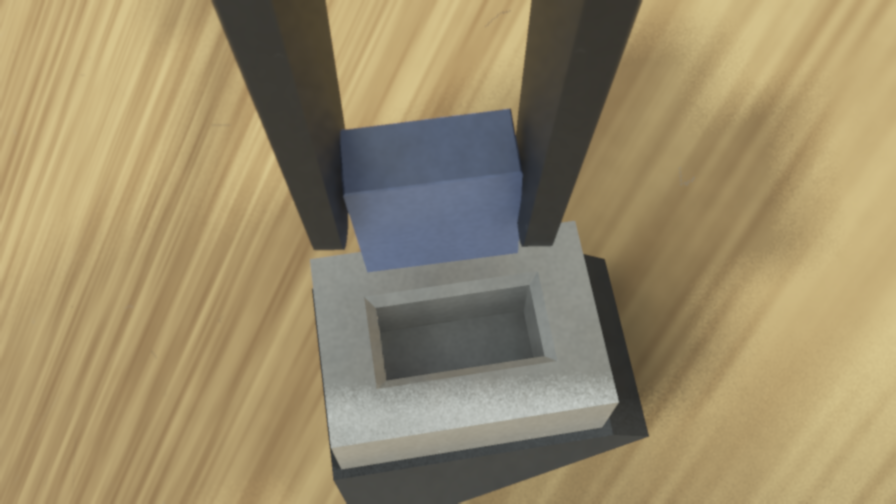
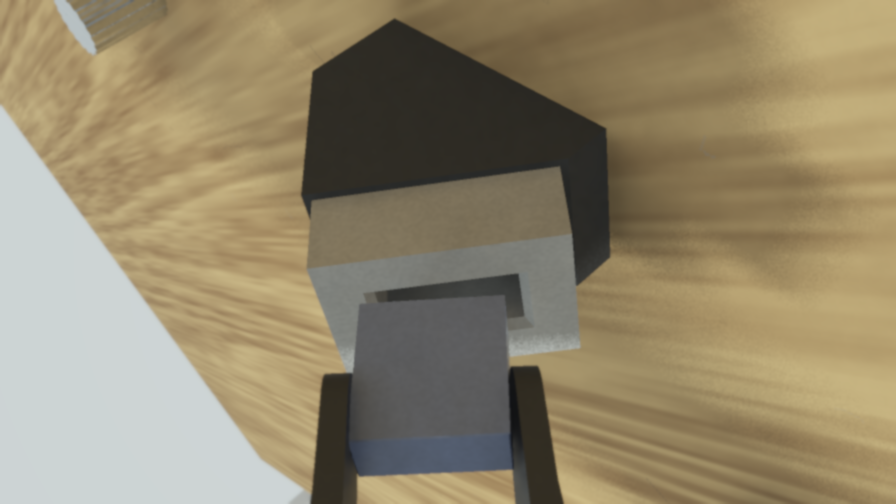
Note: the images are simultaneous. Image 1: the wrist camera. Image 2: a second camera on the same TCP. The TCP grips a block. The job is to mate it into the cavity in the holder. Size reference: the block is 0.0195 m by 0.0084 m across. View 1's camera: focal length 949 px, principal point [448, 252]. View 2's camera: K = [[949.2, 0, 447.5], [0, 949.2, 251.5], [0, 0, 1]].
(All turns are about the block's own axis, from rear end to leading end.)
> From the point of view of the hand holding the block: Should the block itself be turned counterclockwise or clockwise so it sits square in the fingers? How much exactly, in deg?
clockwise, 6 deg
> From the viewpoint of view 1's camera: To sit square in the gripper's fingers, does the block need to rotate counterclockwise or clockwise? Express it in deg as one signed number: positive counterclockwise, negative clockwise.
-6
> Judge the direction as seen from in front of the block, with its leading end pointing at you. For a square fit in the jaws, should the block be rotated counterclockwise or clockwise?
counterclockwise
